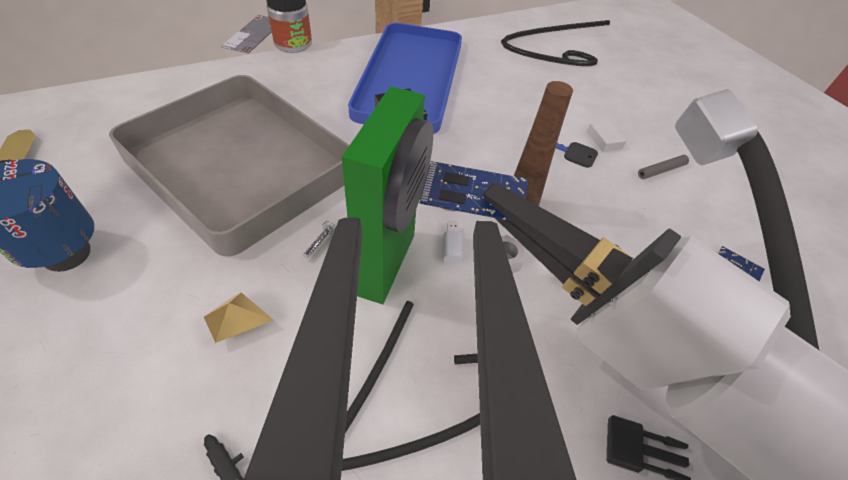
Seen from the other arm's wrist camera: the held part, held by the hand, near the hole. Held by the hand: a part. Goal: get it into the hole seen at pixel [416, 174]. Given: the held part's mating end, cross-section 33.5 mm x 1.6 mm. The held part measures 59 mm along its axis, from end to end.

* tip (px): [425, 181]
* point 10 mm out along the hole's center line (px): [433, 178]
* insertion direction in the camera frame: [-0.95, -0.28, 0.15]
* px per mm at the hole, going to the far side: 0.3
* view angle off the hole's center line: 78 deg
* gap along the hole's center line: 5.3 mm
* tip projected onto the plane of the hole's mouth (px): [416, 179]
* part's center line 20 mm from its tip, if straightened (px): [458, 190]
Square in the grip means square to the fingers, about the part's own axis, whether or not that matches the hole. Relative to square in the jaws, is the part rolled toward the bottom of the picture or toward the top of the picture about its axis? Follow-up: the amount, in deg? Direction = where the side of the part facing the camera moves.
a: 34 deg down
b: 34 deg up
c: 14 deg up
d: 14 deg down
c
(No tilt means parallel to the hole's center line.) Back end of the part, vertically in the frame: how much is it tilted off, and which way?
5°, up
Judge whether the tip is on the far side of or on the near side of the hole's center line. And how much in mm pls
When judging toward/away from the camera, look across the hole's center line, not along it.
Can't tell exactly from this view: somewhere between 5.0 mm to the near side and 8.0 mm to the far side. A closer look or another angle would help.
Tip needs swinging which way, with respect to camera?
Away from the camera.
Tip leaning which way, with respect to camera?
Toward the camera.
